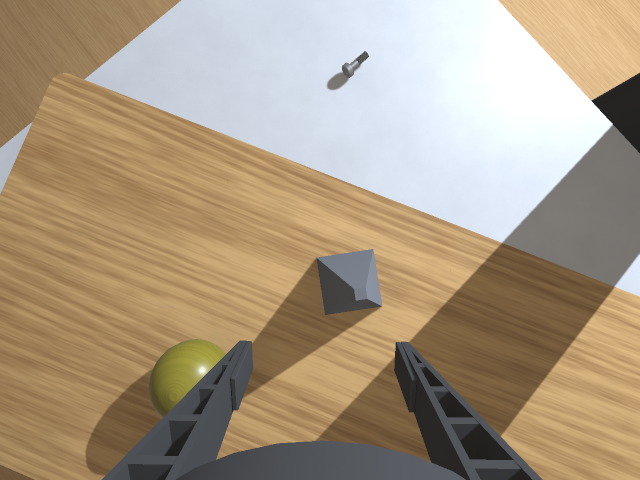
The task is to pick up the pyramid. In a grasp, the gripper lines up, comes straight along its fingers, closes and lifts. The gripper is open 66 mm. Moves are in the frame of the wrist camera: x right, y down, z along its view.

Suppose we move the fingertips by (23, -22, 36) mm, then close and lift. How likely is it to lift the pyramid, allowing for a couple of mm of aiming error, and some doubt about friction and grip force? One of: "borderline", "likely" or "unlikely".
borderline

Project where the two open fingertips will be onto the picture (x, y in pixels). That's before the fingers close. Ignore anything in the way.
(306, 294) and (420, 294)

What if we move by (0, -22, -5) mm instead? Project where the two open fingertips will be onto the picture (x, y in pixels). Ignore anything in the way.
(250, 310) and (397, 311)

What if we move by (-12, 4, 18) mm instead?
(236, 350) and (362, 351)

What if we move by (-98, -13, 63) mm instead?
(127, 301) and (225, 301)

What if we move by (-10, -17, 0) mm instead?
(230, 317) and (372, 318)

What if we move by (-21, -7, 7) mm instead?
(212, 335) and (348, 336)

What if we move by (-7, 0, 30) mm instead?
(251, 335) and (368, 336)

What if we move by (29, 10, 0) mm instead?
(314, 376) and (456, 377)

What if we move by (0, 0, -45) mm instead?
(224, 405) and (429, 408)
